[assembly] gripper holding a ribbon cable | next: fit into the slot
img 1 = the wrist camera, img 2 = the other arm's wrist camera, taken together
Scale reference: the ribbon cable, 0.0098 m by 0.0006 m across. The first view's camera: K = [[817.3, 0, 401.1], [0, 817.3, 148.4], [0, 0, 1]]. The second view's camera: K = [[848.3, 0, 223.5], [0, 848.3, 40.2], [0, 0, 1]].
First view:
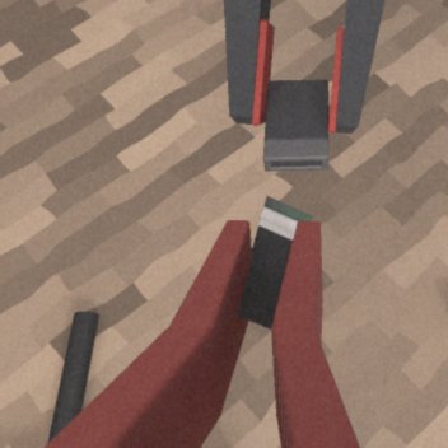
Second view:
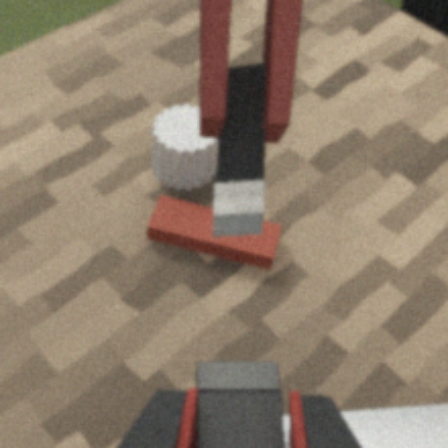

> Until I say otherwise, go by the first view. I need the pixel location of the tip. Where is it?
(289, 207)
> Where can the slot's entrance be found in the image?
(296, 165)
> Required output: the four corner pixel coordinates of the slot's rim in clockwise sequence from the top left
(270, 162), (321, 161), (321, 167), (271, 168)
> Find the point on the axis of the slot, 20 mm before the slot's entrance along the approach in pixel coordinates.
(293, 241)
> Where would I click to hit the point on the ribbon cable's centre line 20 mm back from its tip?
(275, 270)
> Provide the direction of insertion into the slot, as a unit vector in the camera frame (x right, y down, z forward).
[-0.06, -0.78, 0.63]
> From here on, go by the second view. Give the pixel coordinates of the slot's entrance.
(236, 367)
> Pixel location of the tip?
(237, 235)
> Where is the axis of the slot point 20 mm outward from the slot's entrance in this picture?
(231, 267)
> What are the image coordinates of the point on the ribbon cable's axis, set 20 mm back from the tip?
(242, 132)
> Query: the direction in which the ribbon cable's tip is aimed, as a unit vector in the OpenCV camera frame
[-0.05, 0.90, -0.44]
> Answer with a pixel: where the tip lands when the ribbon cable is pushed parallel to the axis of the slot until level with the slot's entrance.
(243, 334)
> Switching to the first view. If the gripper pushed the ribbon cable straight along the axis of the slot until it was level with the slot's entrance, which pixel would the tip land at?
(291, 131)
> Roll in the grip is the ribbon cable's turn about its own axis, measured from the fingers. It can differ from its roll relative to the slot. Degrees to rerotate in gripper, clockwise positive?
-29°
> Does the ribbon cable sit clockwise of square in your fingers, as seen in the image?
Yes
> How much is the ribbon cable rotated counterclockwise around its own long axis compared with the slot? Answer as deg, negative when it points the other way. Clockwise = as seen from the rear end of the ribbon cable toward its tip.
-28
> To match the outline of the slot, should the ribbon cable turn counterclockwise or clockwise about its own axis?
counterclockwise
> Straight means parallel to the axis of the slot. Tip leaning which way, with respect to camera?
Away from the camera.
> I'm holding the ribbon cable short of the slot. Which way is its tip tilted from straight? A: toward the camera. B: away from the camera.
B
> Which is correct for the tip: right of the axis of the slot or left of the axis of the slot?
left
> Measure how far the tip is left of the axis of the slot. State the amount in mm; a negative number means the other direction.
1
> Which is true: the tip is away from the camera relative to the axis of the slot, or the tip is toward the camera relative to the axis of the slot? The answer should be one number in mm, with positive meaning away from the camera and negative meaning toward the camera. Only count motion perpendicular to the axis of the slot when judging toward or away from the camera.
-11
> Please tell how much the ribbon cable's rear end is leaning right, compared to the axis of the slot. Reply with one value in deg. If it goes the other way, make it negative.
-6
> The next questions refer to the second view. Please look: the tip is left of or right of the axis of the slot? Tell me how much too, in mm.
right, 1 mm
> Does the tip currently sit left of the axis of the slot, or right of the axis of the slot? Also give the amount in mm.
right, 1 mm
